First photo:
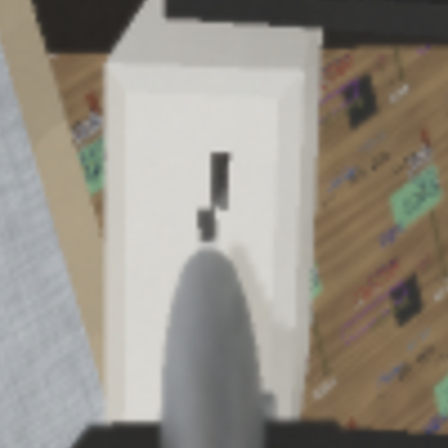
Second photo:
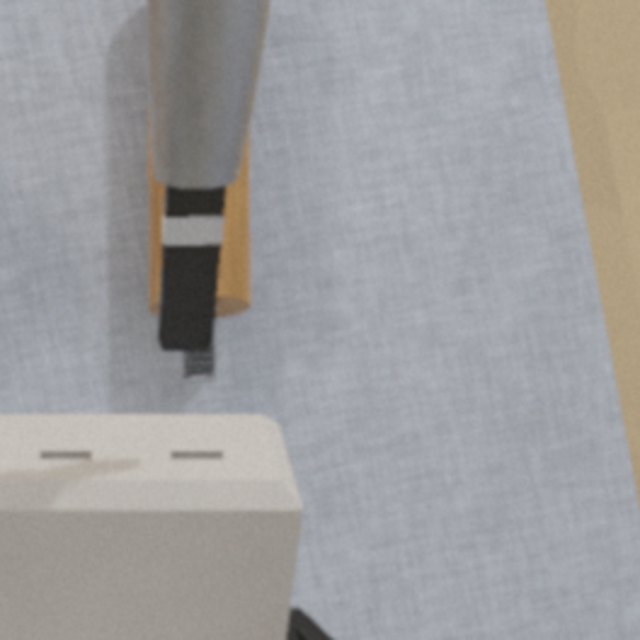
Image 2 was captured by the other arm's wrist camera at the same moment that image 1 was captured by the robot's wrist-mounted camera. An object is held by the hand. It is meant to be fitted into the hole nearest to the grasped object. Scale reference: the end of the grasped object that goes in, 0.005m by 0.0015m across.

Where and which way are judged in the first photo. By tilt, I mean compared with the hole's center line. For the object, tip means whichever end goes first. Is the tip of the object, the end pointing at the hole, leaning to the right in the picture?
No
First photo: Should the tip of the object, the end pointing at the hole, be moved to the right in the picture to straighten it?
Yes
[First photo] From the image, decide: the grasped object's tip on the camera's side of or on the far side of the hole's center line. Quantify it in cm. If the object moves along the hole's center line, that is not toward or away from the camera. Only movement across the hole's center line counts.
Far side, 0.19 cm
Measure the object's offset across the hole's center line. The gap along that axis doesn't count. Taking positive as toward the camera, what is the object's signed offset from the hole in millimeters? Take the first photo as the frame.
-1.9 mm
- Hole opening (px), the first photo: (219, 180)
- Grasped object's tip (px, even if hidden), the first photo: (207, 235)
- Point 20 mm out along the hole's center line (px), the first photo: (199, 243)
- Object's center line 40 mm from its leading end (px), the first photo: (211, 401)
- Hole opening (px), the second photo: (197, 454)
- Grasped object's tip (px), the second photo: (184, 347)
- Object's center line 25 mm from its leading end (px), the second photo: (204, 59)
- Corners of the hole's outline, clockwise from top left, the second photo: (170, 450), (223, 450), (224, 458), (171, 458)
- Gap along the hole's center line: 1.11 cm
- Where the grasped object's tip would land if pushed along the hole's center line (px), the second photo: (178, 454)
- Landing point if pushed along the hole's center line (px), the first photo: (217, 201)
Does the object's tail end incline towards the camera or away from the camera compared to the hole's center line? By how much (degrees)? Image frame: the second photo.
Towards, 5°
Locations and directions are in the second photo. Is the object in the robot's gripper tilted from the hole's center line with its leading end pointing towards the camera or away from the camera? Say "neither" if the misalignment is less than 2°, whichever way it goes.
Away
